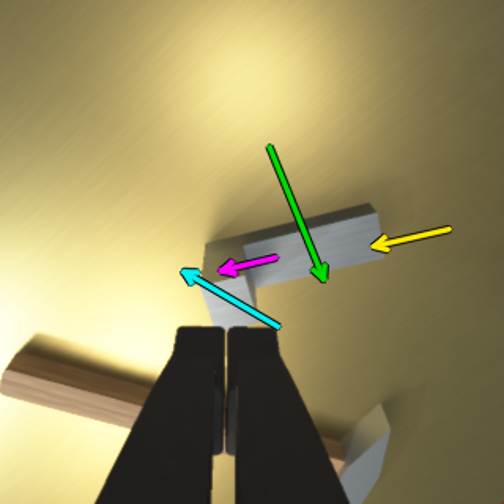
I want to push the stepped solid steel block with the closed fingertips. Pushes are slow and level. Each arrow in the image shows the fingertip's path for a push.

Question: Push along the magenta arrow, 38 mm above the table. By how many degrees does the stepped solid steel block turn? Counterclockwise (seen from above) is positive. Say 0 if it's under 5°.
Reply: 12
